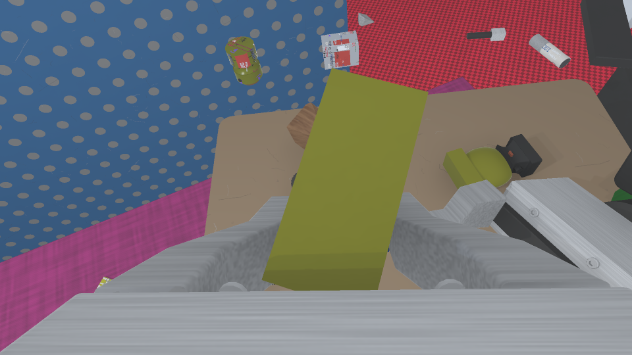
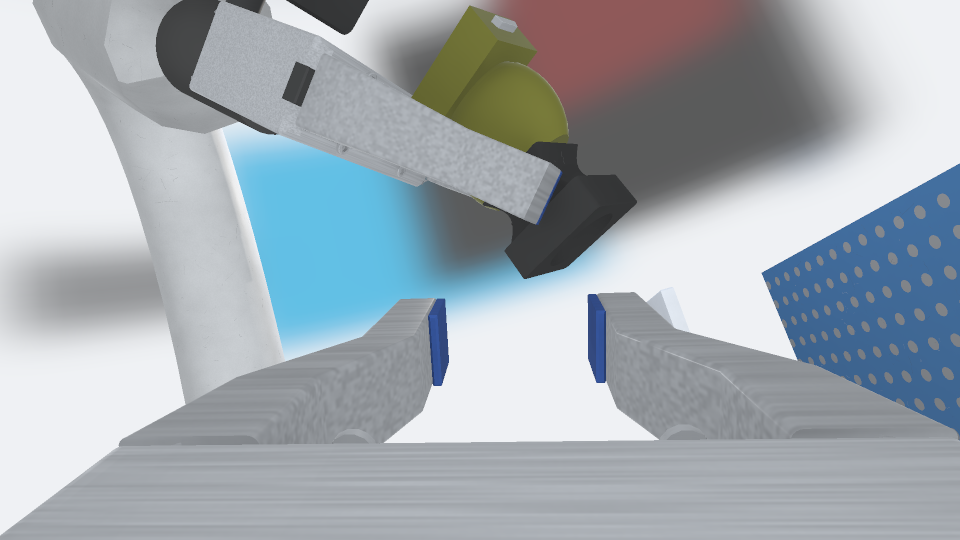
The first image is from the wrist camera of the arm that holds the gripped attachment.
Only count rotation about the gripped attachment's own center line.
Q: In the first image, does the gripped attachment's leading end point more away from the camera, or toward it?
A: Away
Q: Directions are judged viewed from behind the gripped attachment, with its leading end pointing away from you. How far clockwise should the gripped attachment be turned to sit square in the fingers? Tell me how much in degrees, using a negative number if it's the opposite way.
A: -18
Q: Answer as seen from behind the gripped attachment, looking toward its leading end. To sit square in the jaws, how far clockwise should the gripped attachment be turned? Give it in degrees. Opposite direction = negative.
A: -18
